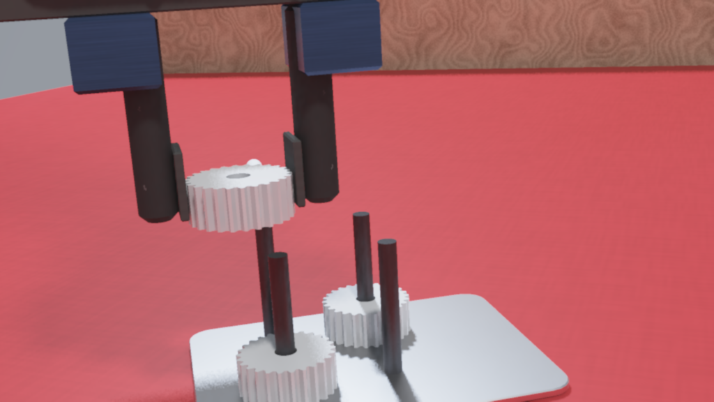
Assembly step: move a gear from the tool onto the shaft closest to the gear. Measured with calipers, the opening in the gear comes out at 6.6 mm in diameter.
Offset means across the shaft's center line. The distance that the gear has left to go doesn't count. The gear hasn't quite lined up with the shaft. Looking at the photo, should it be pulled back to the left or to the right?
It should be pulled back to the right.
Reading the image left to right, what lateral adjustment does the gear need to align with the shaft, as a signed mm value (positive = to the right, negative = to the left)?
+8.8 mm
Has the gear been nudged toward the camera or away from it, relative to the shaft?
Toward it
